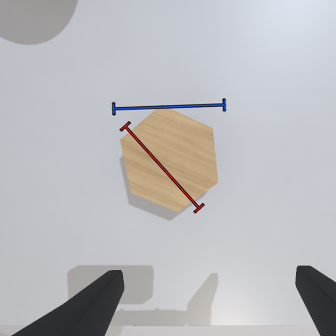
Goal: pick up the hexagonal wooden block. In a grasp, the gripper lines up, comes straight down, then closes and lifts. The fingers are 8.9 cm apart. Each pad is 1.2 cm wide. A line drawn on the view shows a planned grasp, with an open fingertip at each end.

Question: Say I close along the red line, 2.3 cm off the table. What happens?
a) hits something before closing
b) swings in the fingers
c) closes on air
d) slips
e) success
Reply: e
